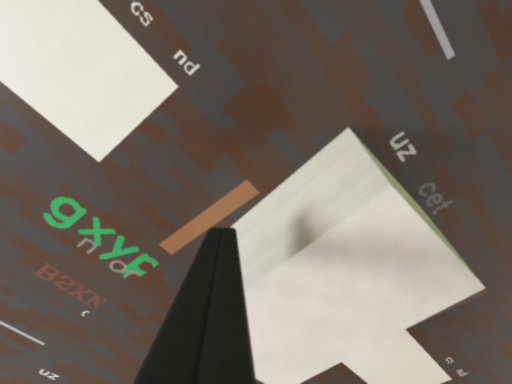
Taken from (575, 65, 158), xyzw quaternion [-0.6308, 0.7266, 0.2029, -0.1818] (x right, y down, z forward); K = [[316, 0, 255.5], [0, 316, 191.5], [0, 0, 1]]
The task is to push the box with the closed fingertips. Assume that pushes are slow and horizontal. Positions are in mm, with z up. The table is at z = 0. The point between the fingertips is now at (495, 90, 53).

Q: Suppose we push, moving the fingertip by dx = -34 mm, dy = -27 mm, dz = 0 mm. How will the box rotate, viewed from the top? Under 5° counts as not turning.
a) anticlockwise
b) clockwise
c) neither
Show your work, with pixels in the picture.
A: The push goes from (222, 230) to (294, 280).
In the picture, it goes mostly right.
The center of mass is at (313, 268). Projected to the push's height, it's at (320, 302).
The push's line passes through the center of mass.
Pushing right, through the center of mass, slides it with almost no turn.
Answer: c

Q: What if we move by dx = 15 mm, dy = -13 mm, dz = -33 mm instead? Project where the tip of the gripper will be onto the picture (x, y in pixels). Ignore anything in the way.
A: (248, 159)

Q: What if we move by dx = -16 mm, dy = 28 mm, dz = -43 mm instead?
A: (185, 210)

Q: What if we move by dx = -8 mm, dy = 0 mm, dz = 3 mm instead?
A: (225, 250)
